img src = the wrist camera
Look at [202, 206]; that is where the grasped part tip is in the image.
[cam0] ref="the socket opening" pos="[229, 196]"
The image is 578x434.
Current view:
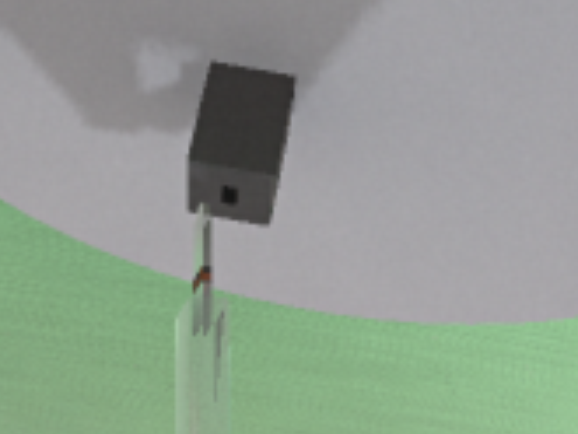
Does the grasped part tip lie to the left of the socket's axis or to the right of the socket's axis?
left
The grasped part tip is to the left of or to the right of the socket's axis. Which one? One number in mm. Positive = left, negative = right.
3.2
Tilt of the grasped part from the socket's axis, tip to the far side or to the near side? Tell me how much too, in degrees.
1 degree to the far side
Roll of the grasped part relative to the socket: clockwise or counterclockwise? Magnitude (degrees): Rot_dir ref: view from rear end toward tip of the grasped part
Unclear from this view: probably between 50 degrees clockwise and 5 degrees clockwise. A closer look or another angle would help.
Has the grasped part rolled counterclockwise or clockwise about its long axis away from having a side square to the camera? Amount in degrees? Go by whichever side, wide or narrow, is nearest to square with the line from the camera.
Can't tell exactly from this view: probably between 33 degrees clockwise and 12 degrees counterclockwise. I'd look again from closer, or from another side.
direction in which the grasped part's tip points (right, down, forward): [0.00, -0.97, 0.23]
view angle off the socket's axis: 64 degrees
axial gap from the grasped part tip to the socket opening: 2.2 mm
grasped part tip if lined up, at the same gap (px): [226, 210]
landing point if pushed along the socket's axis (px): [205, 192]
